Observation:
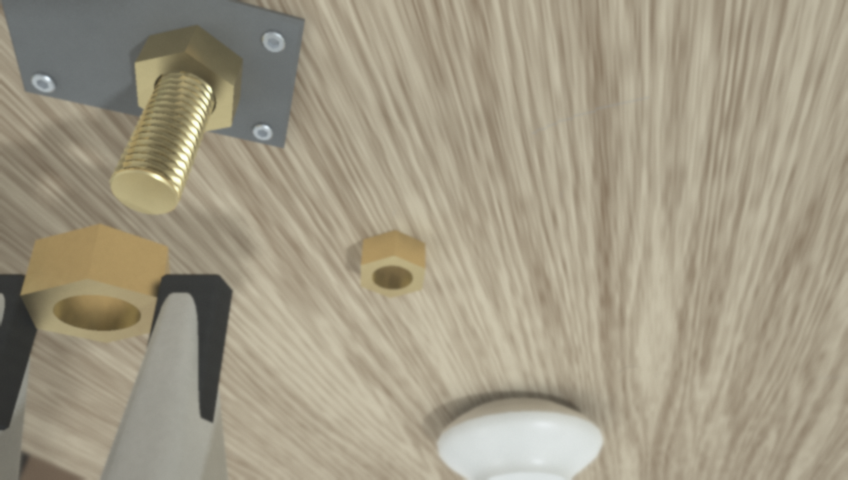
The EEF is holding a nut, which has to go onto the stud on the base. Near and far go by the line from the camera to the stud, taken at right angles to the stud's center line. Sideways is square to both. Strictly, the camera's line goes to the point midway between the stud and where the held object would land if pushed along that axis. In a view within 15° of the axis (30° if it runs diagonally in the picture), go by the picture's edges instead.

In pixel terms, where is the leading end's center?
(108, 260)
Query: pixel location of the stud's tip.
(144, 194)
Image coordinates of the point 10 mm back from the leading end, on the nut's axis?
(98, 312)
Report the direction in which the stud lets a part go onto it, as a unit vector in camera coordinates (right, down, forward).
[0.00, -0.77, 0.63]
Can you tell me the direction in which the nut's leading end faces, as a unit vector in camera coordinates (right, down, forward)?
[-0.13, -0.83, 0.55]
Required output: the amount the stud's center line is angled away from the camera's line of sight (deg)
51.3
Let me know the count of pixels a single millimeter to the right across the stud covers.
6.2
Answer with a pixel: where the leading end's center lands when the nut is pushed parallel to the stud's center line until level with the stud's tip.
(131, 206)
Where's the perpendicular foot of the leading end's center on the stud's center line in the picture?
(121, 248)
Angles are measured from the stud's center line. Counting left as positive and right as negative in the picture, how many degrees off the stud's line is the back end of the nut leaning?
-9.8°
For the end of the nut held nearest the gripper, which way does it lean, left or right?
right
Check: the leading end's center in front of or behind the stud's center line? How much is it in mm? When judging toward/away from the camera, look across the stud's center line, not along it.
5 mm behind
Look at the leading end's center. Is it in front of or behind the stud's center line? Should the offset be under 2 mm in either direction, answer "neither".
Behind
